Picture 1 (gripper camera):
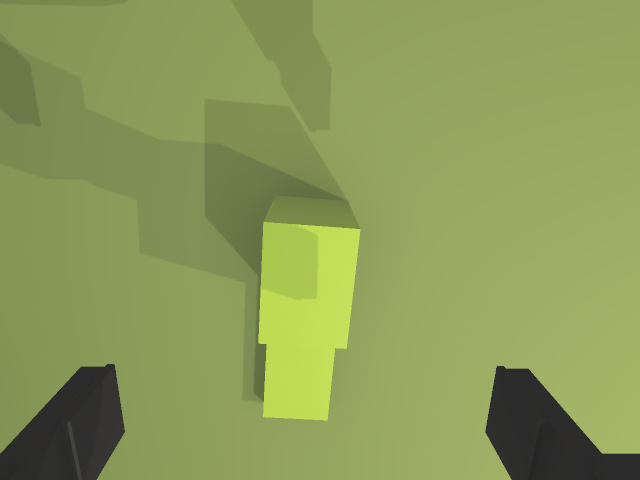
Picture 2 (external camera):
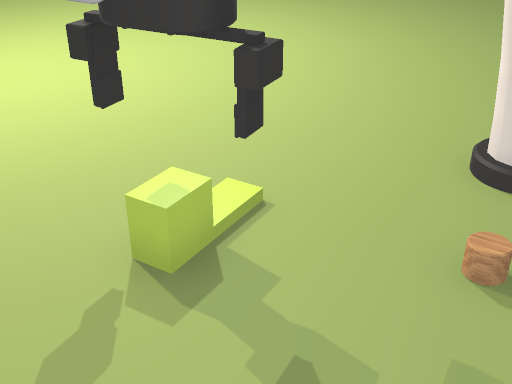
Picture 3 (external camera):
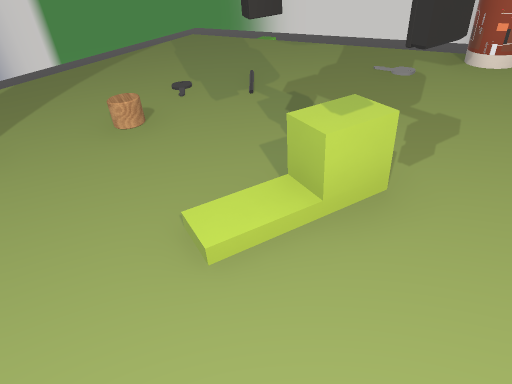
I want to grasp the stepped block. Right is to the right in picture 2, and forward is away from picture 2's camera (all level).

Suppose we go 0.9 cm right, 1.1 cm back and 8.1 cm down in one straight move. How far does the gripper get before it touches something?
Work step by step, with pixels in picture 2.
Path of the gripper's tip: [175, 117] to [192, 225]
Height above the table: 10.0 cm to 1.9 cm
Nothing is in the way.
Answer: All the way
